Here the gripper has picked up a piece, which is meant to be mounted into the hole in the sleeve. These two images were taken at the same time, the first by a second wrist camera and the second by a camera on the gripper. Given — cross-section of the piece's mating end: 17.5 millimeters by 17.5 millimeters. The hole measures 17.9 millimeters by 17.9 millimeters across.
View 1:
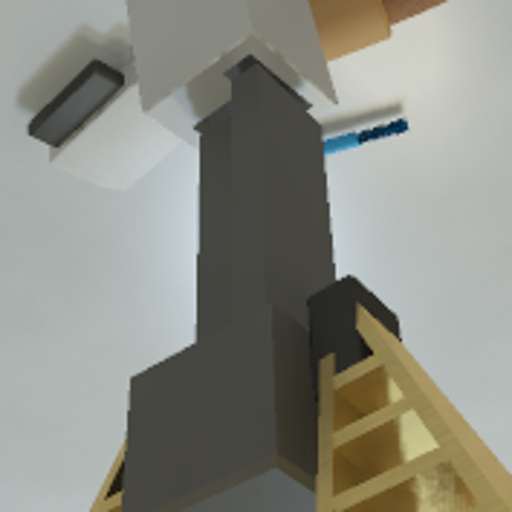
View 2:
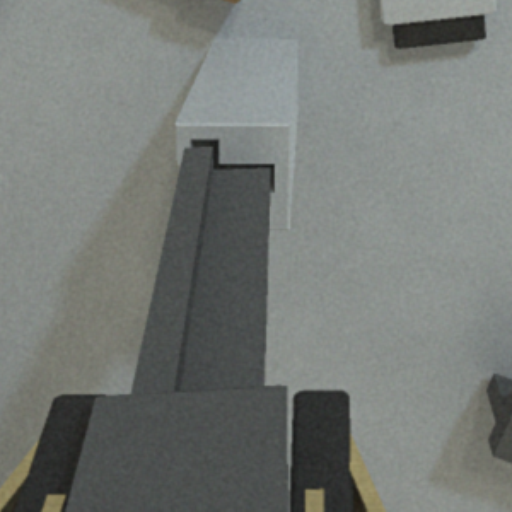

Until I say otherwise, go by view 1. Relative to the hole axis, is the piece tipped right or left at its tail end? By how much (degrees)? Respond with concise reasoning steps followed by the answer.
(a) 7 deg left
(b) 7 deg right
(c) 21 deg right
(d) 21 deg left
Leading end at (250, 121)
50 mm back along its center line: (256, 353)
If it were straight, that would be at (306, 369)
The difference has a component of 44.9 px left
At about 7.05 px/mm, that's 44.9 / 7.05 = 6.4 mm
Its tail end leans asin(6.4 / 50) = 7° that way, so its leading end points right
Answer: a

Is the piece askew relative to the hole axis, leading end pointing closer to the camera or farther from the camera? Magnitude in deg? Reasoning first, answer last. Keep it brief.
If it were straight, the piece would be seen about 47° from end-on
It's seen about 40° from end-on
Its tail end leans 47 - 40 = 7° closer to the camera, so its leading end points farther from the camera
Answer: Farther, 7 deg

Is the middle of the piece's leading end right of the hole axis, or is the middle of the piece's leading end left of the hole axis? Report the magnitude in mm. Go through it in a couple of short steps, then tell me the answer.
Leading end at (250, 121), hole at (242, 109)
Gap along the axis ≈ 2.8 mm
Pushed straight in, it lands at (247, 109)
Its miss has a component of 4.9 px right
Scale that way ≈ 5.81 px/mm
Offset = 4.9 / 5.81 = 0.8 mm
Answer: Right, 0.8 mm

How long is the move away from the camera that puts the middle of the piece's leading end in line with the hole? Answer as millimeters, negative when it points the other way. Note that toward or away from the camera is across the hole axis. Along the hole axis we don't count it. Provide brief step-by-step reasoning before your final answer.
View 1: leading end at (250, 121), hole at (242, 109)
View 2: leading end at (228, 181), hole at (232, 178)
Let g be the gap along the axis, d the offset away from view 1's camera, and s the offset to the right in view 1
s ≈ 0.8 mm
In view 1 it looks 2.3 mm out along the axis: 0.72 g + 0.69 d = 2.3
In view 2 it looks 0.8 mm out along the axis: 0.49 g - 0.83 d - 0.26 s = 0.8
Solving: g = 2.8 mm, d = 0.4 mm
Answer: -0.4
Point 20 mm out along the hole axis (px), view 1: (261, 196)
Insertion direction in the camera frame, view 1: [-0.15, -0.78, 0.60]
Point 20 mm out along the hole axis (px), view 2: (219, 234)
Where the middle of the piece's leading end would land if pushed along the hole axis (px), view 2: (230, 175)
